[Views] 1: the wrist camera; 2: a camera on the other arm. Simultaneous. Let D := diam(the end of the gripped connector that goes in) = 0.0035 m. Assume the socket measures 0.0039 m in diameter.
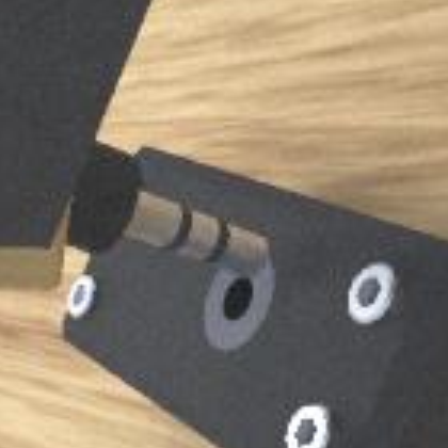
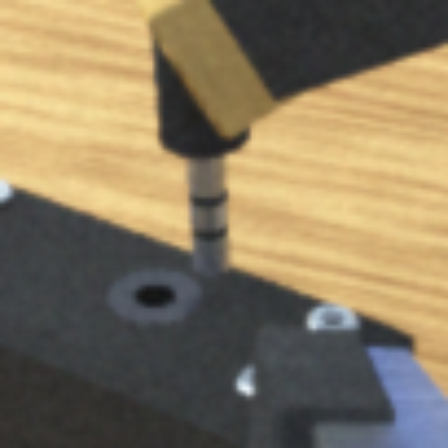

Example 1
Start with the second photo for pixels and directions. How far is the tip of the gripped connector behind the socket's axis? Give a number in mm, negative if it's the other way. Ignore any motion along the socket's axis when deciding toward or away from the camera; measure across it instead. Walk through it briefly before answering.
The second photo: leading end at [212, 269], socket at [155, 296]
The first photo: leading end at [258, 259], socket at [238, 298]
Let g be the gap along the axis, d the offset away from the second photo's camera, and s the offset to the right in the second photo
s ≈ 5.3 mm
In the second photo it looks 2.3 mm out along the axis: 0.83 g + 0.56 d - 0.01 s = 2.3
In the first photo it looks -3.5 mm across the axis (down is positive): -0.83 d - 0.55 s = -3.5
Solving: g = 2.4 mm, d = 0.7 mm
Answer: 0.7
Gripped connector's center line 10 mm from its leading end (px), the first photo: [154, 220]
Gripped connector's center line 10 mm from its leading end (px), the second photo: [206, 175]
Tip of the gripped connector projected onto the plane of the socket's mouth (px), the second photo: [212, 290]
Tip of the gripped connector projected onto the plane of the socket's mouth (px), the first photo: [281, 268]
